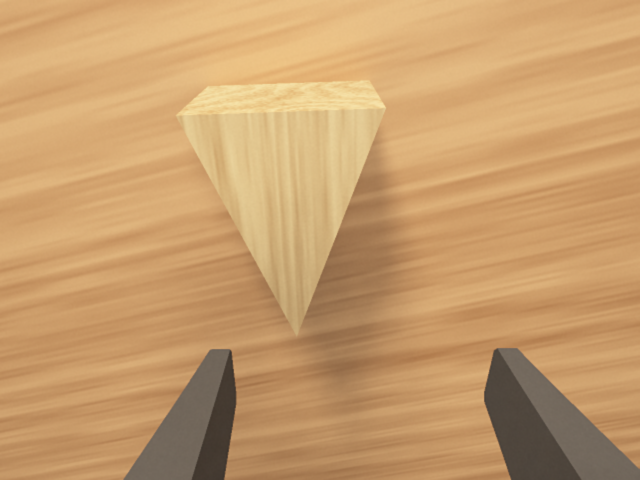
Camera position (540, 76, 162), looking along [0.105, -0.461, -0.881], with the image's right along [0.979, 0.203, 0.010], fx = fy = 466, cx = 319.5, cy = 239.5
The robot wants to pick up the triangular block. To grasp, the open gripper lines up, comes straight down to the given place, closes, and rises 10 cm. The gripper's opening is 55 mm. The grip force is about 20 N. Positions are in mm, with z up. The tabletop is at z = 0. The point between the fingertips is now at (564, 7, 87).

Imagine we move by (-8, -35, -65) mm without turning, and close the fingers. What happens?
It's held firmly, and lifts cleanly.
